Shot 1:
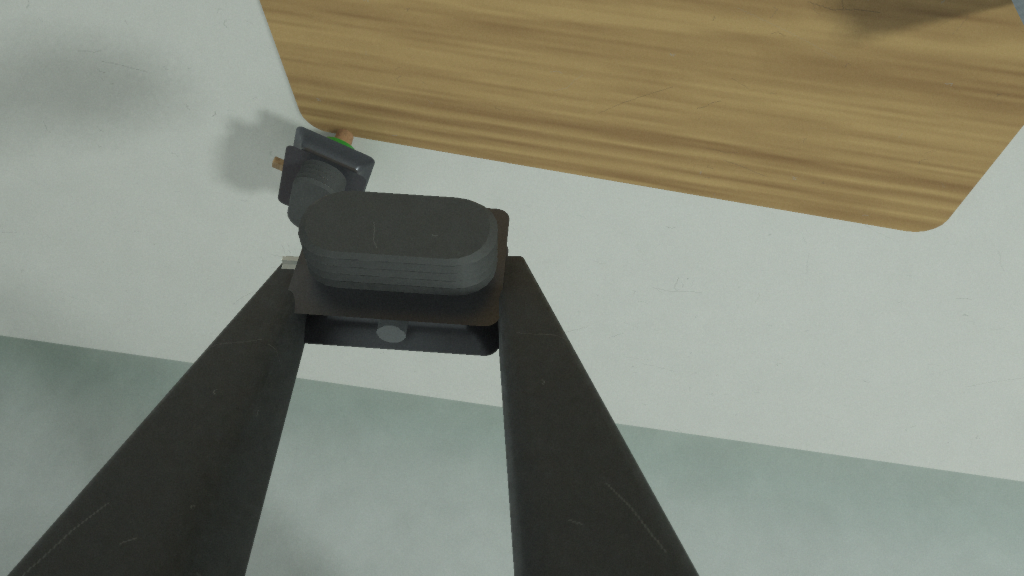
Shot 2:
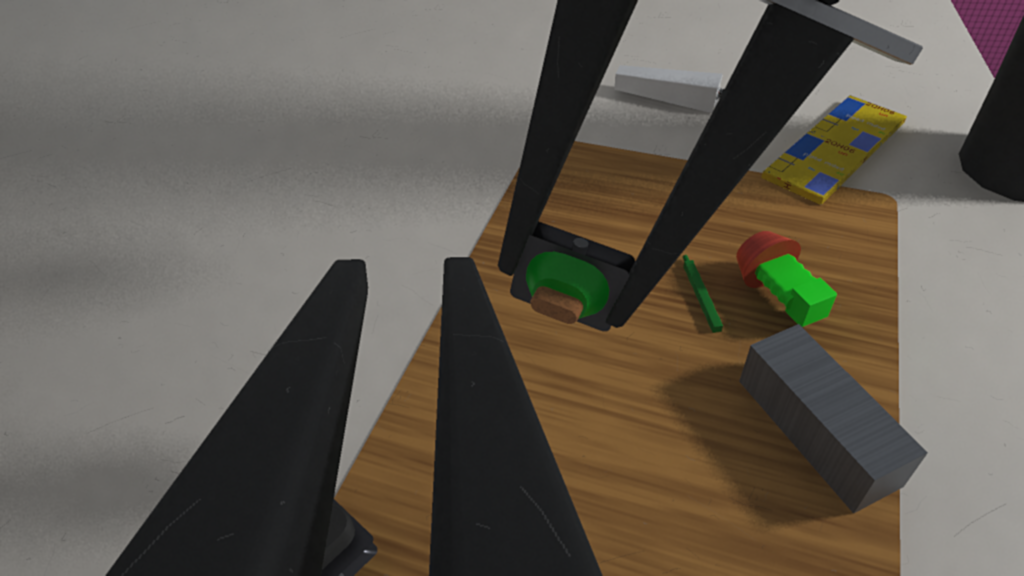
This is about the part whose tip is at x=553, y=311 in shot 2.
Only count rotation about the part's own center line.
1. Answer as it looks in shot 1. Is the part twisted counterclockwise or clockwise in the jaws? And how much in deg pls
Clockwise, 7°
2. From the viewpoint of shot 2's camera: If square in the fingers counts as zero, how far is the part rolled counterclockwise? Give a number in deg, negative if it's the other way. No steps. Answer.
7
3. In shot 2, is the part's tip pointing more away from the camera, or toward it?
Toward
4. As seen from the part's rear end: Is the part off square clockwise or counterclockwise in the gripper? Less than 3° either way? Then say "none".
Clockwise
